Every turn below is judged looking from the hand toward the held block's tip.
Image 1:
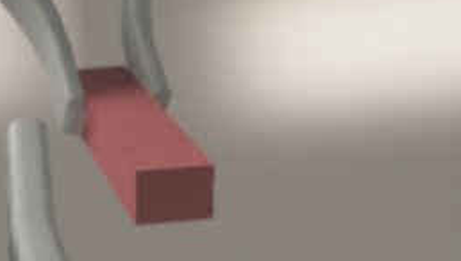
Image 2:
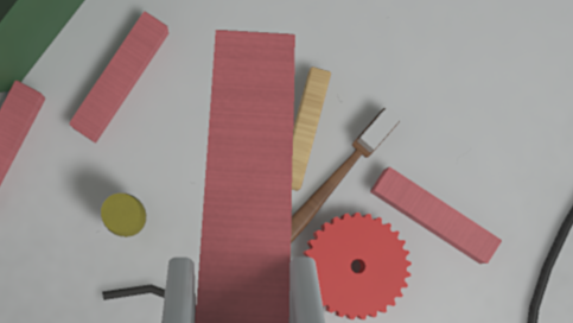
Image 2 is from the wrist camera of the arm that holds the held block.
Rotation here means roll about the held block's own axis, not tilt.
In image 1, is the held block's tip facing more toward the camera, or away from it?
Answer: Toward
